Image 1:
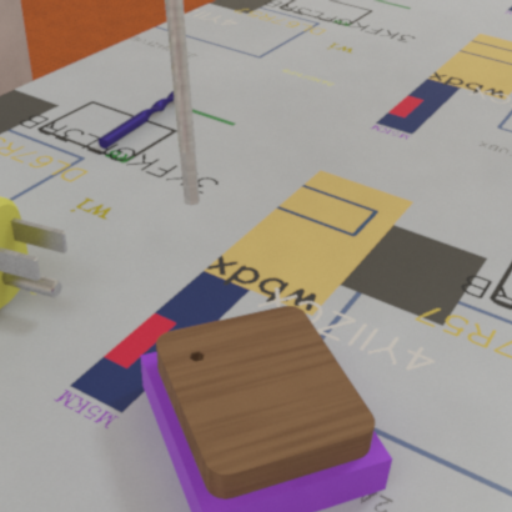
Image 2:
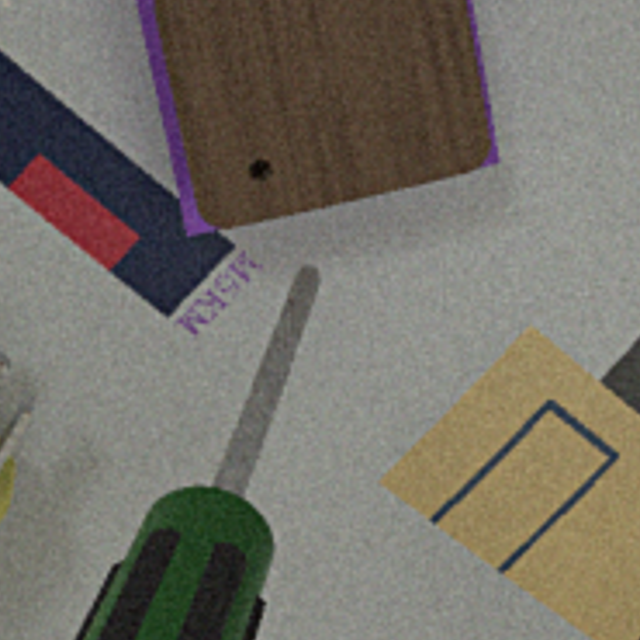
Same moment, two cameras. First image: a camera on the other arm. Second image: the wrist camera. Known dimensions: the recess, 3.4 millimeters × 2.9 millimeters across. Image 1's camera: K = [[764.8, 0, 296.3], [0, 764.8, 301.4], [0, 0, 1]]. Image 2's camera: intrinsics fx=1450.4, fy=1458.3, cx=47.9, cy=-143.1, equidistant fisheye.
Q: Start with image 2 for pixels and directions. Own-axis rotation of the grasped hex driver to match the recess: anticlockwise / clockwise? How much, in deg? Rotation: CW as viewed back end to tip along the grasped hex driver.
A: Can't tell exactly from this view: somewhere between 7° clockwise and 23° anticlockwise. I'd look again from closer, or from another side.
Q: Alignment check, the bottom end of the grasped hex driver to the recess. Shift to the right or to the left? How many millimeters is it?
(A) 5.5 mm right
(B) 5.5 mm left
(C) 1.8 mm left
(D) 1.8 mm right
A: C
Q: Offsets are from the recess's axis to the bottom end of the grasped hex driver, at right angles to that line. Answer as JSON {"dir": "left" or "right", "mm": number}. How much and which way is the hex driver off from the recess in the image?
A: {"dir": "right", "mm": 1.8}
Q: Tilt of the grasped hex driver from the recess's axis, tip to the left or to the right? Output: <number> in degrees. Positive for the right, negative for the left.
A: 15
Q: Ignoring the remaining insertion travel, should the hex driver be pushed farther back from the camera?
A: No.
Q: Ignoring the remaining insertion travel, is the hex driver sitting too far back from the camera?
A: Yes.
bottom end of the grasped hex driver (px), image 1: (192, 203)
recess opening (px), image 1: (197, 356)
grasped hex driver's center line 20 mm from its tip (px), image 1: (182, 95)
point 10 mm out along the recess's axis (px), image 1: (196, 322)
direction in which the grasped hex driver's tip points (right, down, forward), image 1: [0.03, 0.90, 0.43]
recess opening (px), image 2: (260, 170)
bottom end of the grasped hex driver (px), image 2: (309, 276)
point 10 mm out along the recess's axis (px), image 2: (266, 191)
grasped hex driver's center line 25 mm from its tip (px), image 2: (273, 371)
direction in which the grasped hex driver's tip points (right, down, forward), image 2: [0.31, -0.12, 0.94]
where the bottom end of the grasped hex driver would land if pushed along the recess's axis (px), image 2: (274, 174)
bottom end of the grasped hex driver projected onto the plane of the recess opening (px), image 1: (195, 362)
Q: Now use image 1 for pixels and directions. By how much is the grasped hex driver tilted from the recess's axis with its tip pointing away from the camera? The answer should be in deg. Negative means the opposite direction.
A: -14
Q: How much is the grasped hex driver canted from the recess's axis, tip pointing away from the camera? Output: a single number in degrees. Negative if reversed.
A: -14
